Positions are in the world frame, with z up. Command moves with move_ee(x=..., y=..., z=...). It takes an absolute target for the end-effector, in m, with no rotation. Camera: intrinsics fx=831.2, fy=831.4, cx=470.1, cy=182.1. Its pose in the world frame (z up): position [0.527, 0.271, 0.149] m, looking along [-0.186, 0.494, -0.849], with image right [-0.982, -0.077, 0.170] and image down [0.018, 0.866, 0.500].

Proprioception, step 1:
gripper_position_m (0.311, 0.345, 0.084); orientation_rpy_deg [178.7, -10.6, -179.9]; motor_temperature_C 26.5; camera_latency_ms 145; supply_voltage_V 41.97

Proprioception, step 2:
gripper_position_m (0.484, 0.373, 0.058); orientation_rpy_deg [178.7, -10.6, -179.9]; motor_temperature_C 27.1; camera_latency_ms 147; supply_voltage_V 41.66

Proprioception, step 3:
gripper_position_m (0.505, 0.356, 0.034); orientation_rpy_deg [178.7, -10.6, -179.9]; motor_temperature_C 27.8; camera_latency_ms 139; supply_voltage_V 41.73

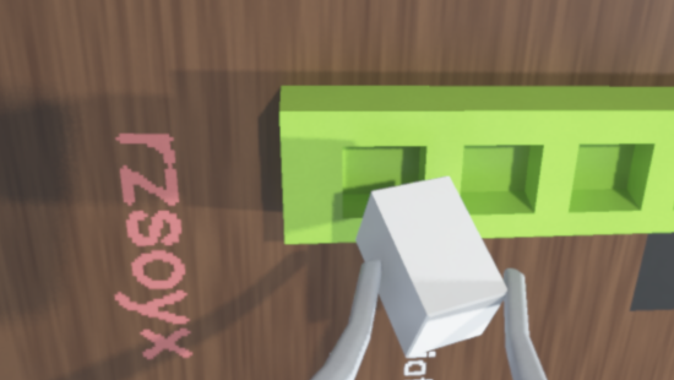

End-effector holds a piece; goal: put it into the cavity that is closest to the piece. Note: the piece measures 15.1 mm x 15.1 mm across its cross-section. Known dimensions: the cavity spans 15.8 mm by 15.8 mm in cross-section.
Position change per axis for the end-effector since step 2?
(0.021, -0.017, -0.024)
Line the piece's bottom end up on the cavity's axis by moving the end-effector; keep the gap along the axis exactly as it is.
move_ee(x=0.507, y=0.356, z=0.034)
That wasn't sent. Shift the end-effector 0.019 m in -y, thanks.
move_ee(x=0.505, y=0.337, z=0.034)
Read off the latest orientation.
[178.7, -10.6, -179.9]
